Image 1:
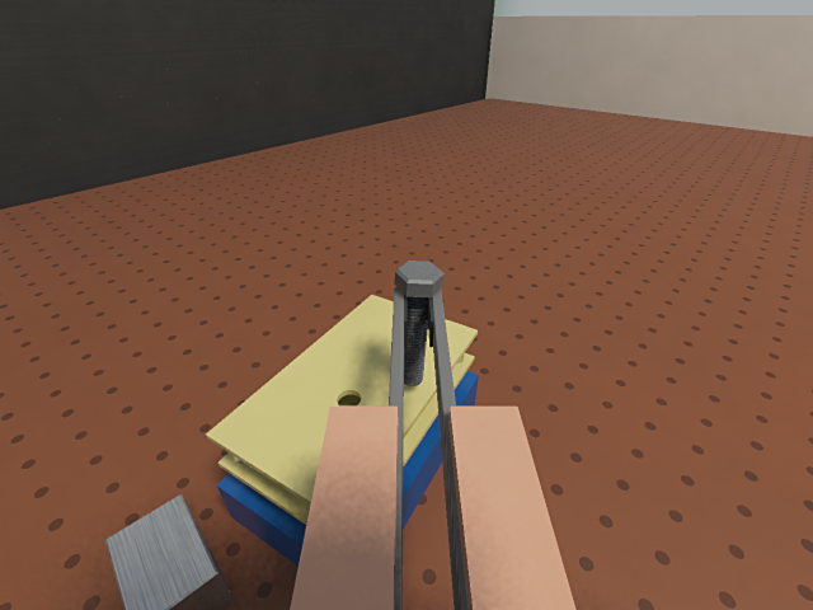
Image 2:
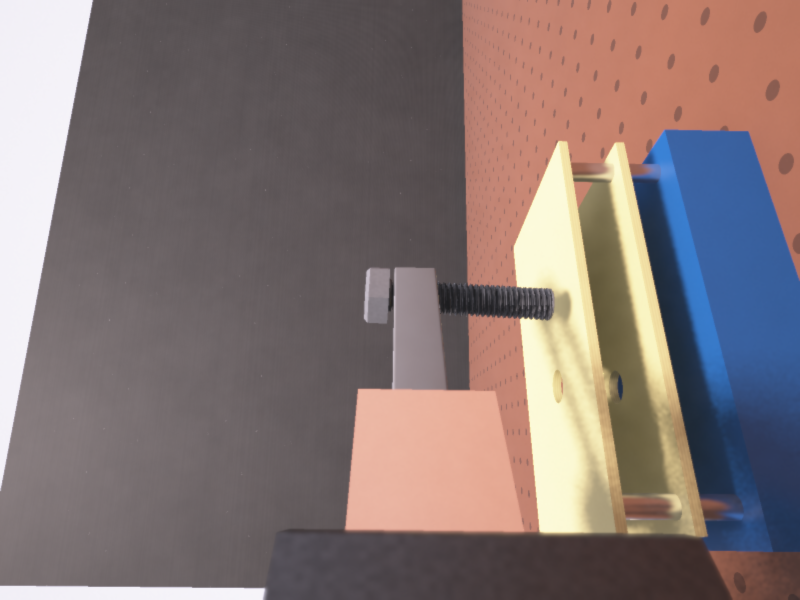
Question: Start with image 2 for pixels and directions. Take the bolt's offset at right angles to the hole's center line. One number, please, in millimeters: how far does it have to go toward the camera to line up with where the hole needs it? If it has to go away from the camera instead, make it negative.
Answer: -10.0 mm

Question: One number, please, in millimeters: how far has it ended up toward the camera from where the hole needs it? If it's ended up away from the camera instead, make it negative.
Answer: +10.0 mm

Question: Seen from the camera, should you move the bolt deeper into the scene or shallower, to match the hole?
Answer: Deeper

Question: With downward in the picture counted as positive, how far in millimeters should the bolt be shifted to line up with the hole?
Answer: +20.0 mm

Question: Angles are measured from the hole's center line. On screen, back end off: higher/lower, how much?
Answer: Higher, 2°

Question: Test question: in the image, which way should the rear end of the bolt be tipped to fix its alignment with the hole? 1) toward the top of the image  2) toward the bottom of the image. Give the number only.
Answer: 2

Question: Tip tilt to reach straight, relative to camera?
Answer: 2° toward the camera.

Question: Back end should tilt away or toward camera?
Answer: away
